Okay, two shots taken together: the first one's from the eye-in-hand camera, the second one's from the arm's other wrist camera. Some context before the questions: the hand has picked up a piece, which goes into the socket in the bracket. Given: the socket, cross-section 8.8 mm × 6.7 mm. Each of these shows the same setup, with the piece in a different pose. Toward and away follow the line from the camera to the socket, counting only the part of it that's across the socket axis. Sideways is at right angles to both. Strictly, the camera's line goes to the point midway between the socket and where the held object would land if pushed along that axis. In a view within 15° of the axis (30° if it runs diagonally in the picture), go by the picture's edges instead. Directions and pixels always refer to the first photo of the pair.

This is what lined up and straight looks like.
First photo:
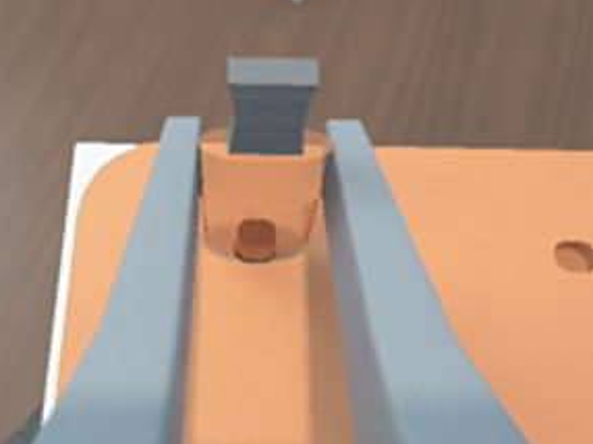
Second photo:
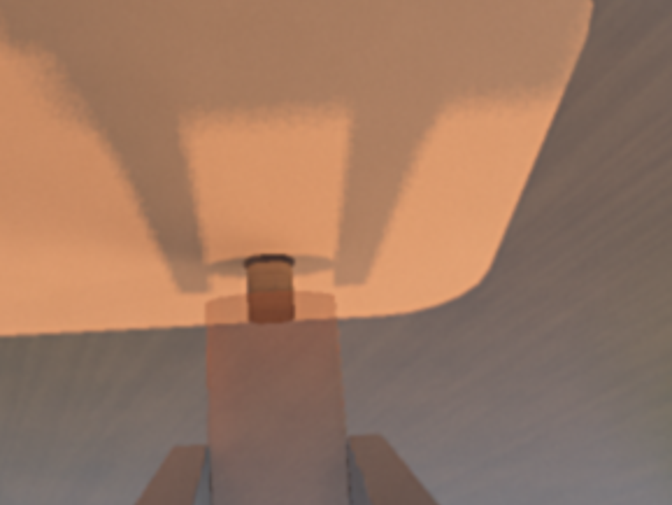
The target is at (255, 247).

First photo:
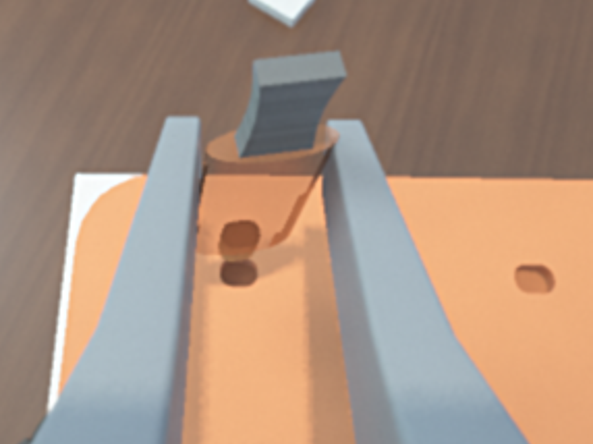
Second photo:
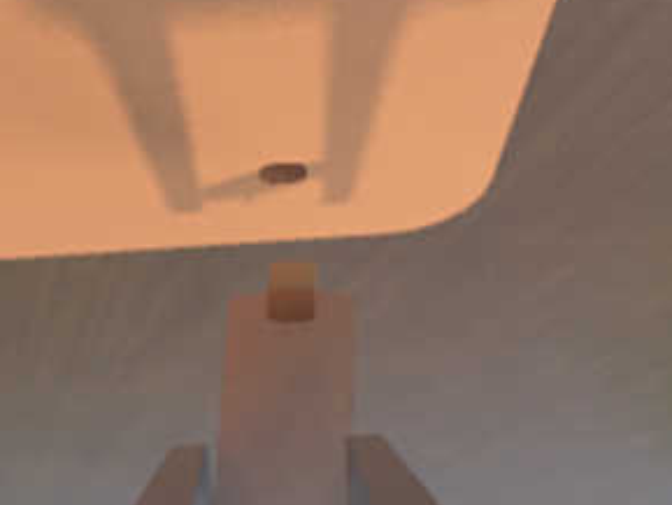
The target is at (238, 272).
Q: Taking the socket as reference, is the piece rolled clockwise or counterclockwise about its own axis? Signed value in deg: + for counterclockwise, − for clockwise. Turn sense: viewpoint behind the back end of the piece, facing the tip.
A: 11.8
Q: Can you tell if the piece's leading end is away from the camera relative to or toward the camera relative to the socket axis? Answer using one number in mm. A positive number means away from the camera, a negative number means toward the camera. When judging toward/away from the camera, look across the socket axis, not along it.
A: 0
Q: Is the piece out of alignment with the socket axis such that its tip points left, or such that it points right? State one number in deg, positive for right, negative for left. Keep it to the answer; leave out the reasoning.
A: -7.3
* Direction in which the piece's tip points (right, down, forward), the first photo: [-0.08, 0.50, 0.86]

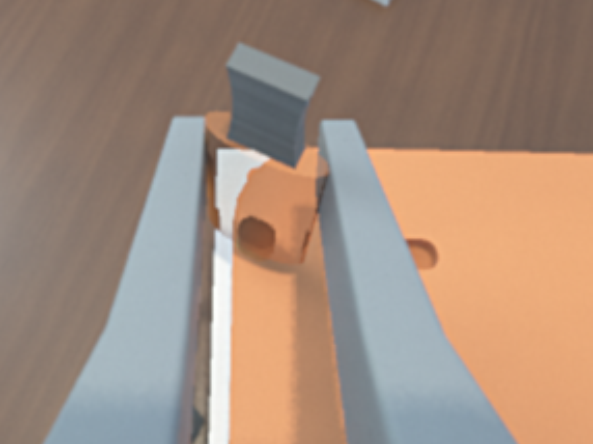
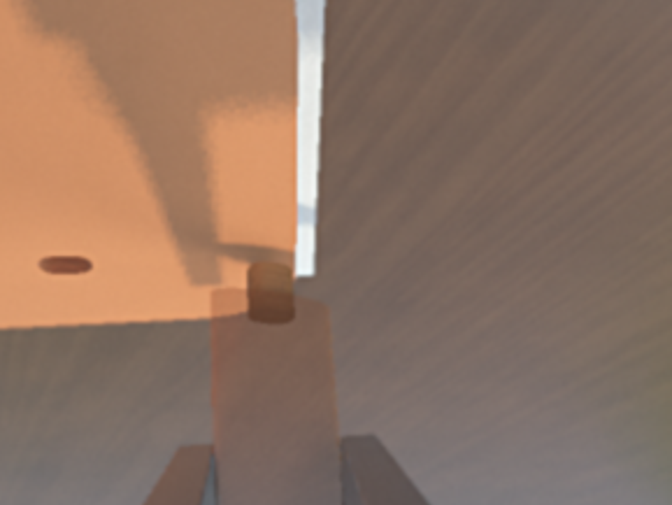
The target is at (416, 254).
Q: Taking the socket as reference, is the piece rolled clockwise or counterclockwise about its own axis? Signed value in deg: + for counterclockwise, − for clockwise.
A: -25.5
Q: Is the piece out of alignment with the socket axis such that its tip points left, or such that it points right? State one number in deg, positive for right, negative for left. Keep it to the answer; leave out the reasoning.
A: 0.2
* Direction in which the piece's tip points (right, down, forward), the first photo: [0.03, 0.49, 0.87]

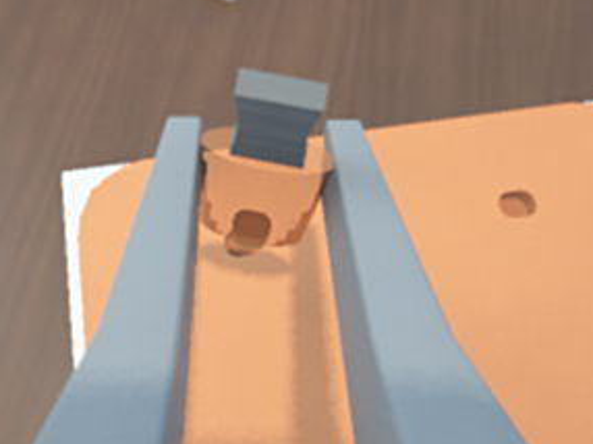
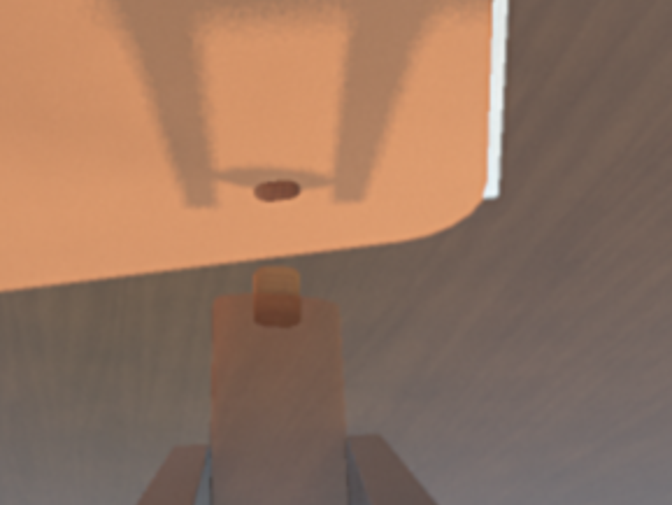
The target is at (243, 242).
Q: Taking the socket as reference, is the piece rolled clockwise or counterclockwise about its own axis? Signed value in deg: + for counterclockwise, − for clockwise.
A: -19.5
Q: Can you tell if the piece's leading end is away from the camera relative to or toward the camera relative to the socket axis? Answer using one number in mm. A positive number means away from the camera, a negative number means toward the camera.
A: -4
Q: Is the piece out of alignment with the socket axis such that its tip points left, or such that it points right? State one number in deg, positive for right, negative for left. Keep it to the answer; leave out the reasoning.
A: -1.5
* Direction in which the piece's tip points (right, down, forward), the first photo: [0.00, 0.43, 0.90]

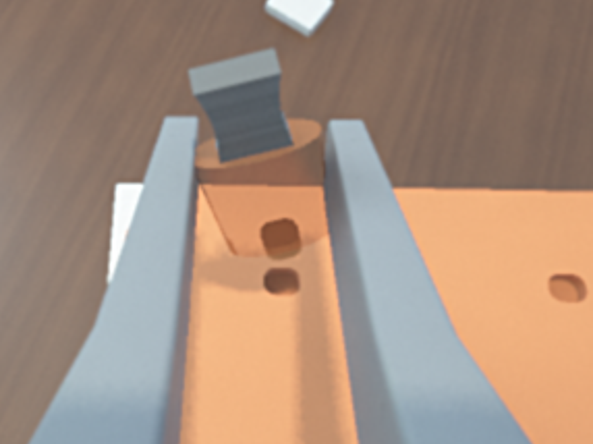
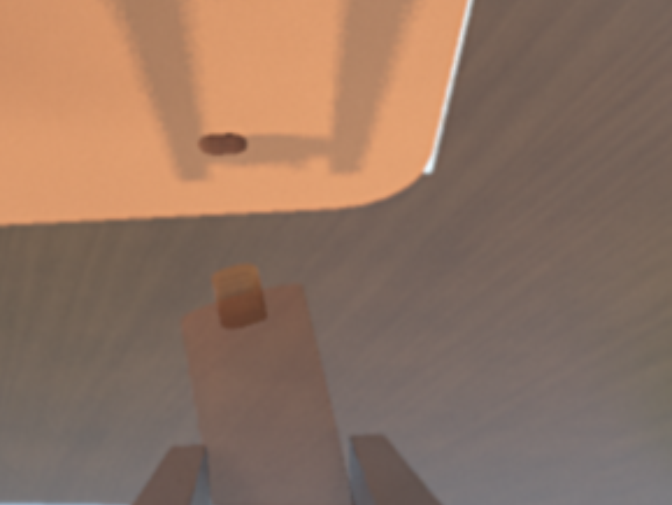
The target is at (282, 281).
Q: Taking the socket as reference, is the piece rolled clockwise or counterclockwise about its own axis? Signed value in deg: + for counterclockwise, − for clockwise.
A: 12.3
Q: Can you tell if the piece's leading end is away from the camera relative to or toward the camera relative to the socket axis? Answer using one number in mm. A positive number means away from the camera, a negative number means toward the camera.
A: 0
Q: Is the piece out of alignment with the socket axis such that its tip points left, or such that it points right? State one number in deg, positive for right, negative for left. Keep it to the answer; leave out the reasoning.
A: 8.4
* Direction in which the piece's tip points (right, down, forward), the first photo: [0.18, 0.49, 0.85]

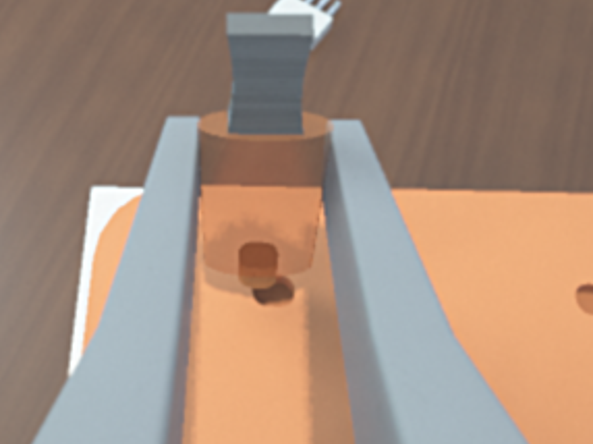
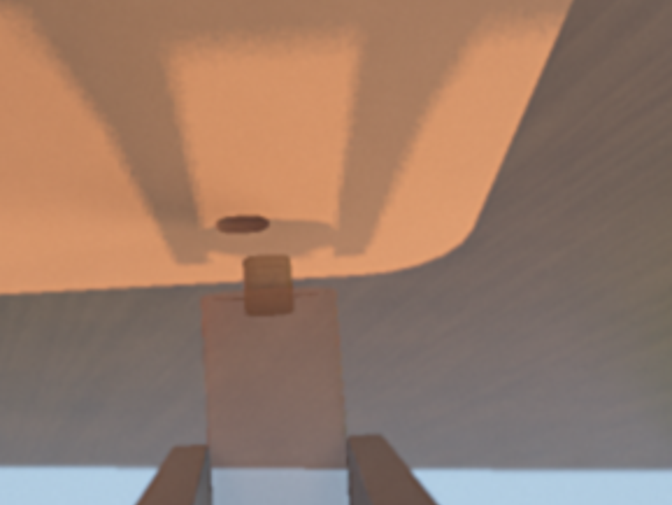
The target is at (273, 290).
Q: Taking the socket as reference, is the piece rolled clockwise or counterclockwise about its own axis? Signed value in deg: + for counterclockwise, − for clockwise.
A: 0.0
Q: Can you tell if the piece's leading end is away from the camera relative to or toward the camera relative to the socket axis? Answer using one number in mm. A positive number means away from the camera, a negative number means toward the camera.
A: 0
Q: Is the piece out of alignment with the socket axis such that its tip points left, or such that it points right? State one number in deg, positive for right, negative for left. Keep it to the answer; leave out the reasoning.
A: 1.0
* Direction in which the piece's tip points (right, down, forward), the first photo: [0.03, 0.65, 0.76]
